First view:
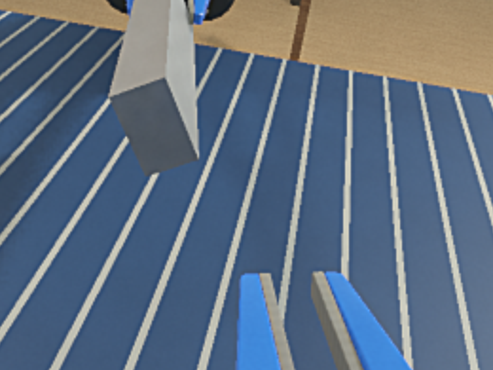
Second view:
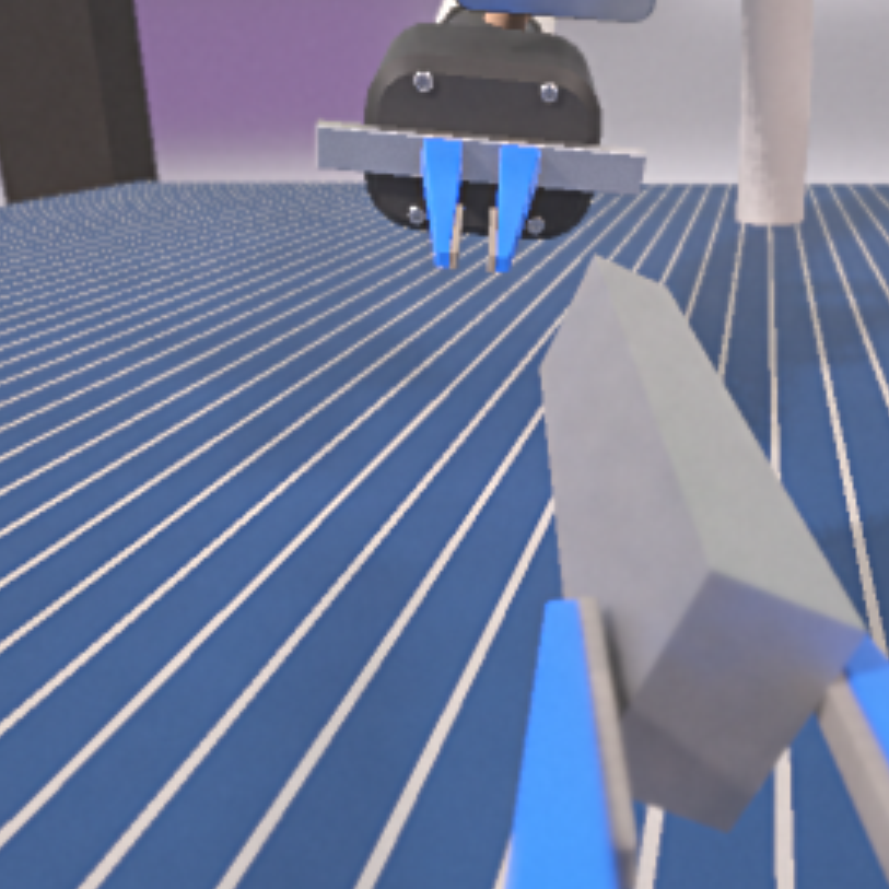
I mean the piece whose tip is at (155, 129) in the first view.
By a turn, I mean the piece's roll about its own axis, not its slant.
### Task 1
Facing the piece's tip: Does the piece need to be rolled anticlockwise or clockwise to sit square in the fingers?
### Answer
Clockwise
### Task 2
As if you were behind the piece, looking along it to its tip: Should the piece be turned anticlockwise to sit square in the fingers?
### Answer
Yes
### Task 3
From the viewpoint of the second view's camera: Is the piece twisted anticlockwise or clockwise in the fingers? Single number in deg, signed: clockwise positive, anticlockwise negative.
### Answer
+25.2
